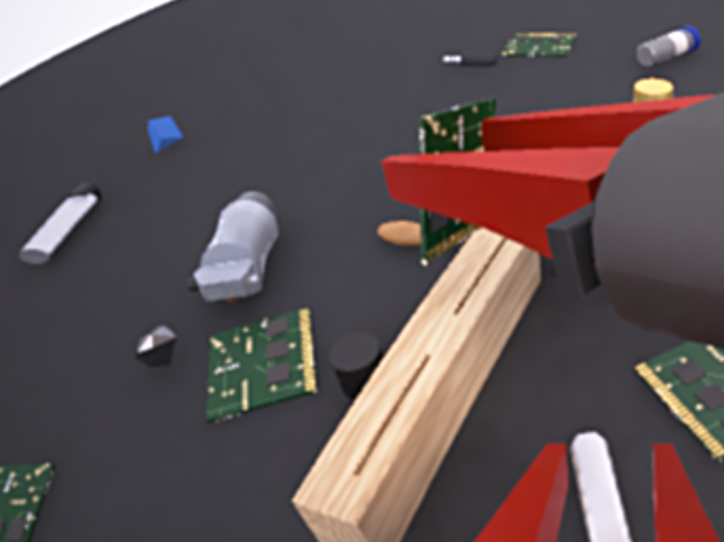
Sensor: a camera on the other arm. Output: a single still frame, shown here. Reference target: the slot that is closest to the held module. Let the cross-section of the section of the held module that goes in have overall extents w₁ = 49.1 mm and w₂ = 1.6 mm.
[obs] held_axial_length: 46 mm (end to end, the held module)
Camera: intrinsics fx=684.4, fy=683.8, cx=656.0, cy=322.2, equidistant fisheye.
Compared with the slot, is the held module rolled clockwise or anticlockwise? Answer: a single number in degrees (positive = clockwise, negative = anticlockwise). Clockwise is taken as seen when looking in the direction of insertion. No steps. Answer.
+1

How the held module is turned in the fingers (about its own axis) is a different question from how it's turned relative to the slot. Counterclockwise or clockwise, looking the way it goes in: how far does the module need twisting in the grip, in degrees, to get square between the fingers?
clockwise, 24 degrees

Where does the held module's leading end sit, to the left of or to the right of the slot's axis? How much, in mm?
7 mm left

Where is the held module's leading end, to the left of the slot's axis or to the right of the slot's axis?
left

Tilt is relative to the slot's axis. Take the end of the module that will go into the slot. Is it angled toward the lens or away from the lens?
Toward the lens

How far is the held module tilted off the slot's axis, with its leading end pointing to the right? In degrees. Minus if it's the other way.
-8

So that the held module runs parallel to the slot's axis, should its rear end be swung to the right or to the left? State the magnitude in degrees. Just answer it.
8 degrees left

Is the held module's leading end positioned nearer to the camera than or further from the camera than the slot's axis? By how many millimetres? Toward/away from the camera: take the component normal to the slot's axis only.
3 mm nearer
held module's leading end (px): (460, 240)
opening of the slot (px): (484, 270)
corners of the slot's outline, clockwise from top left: (507, 231), (512, 232), (457, 314), (452, 313)
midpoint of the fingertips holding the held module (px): (439, 155)
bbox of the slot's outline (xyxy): [452, 231, 512, 314]
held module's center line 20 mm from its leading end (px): (459, 184)
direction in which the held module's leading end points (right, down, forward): [-0.09, 0.90, 0.43]
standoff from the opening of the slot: 17 mm
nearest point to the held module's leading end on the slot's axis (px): (478, 231)
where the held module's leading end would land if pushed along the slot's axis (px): (467, 279)
